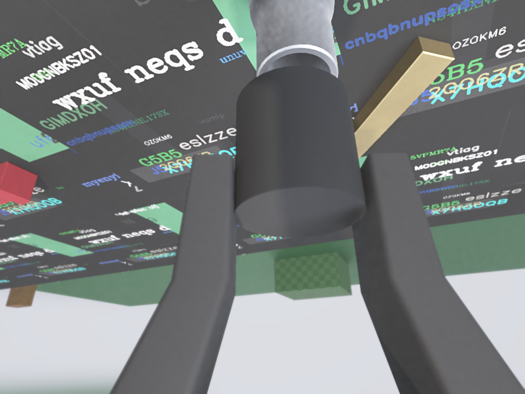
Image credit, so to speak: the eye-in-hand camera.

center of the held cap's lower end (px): (291, 107)
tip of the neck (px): (297, 79)
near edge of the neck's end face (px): (295, 47)
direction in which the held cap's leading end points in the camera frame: [-0.02, -0.90, 0.43]
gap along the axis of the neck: 8 mm
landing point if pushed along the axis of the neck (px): (290, 82)
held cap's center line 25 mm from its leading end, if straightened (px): (298, 201)
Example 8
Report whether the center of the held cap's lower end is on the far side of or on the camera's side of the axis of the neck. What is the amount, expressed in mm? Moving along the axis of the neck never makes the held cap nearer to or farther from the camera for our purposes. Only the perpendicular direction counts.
far side, 1 mm
